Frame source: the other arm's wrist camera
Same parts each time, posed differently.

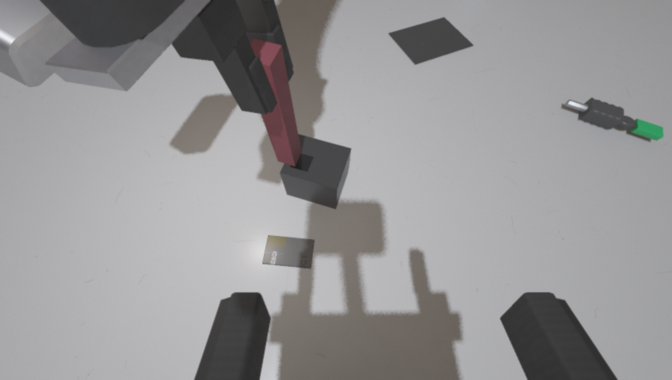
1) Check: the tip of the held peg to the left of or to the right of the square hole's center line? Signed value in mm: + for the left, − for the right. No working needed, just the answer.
8.4
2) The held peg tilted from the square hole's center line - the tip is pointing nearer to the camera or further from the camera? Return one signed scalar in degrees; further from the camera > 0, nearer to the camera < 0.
2
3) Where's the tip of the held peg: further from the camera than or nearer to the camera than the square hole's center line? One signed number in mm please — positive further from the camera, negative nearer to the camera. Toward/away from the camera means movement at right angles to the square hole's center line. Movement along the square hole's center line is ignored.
6.0
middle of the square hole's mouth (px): (301,161)
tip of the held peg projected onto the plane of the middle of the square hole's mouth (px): (290,157)

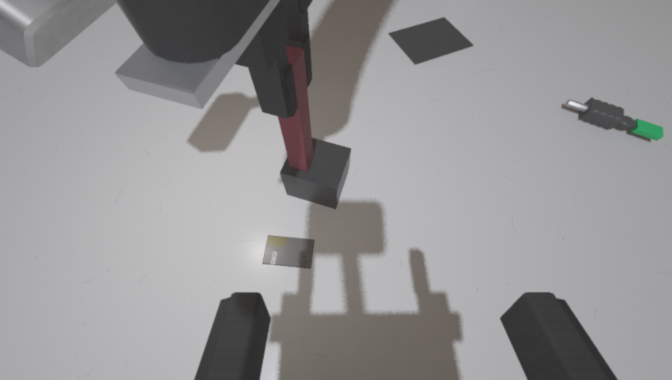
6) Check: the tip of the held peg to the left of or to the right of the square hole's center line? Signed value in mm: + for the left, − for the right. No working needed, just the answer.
0.0
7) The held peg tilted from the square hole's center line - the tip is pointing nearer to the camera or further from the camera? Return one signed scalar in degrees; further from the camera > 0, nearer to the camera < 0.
0
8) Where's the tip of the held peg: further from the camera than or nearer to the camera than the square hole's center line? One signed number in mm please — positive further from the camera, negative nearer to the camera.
0.0
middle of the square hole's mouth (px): (301,161)
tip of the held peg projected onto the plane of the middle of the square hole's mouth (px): (301,161)
